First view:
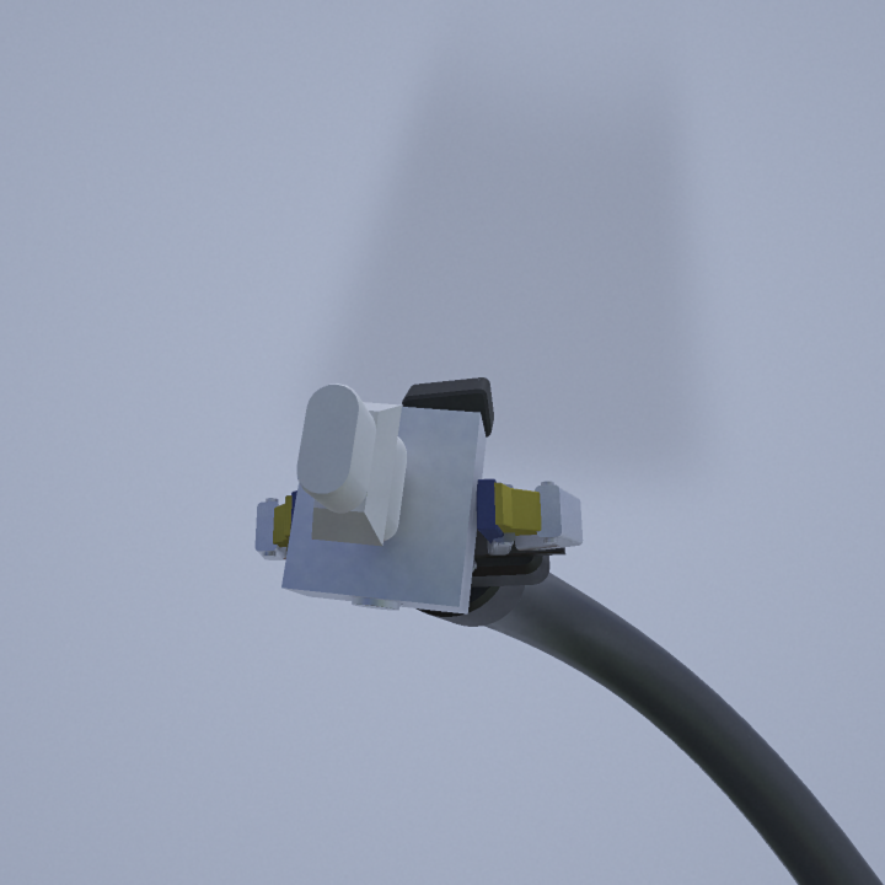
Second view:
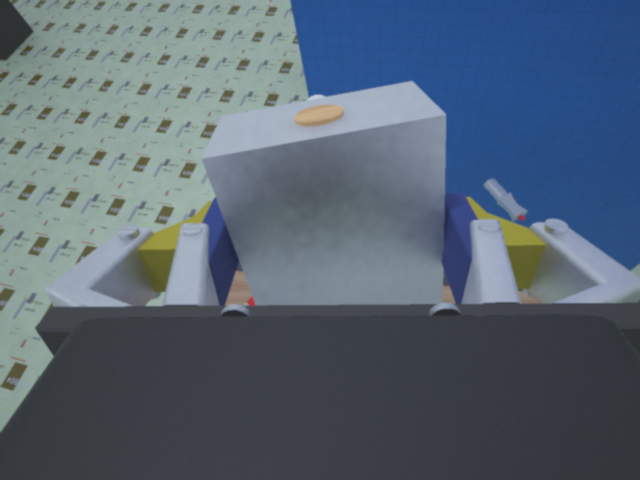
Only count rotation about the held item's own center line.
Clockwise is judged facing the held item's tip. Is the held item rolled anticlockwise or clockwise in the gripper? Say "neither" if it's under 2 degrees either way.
clockwise
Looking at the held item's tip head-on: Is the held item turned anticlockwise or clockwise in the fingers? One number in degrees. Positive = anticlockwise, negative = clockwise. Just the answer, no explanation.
-8
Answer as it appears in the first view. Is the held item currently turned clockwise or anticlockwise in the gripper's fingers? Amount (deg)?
8 degrees clockwise
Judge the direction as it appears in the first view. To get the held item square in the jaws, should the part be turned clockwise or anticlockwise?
anticlockwise
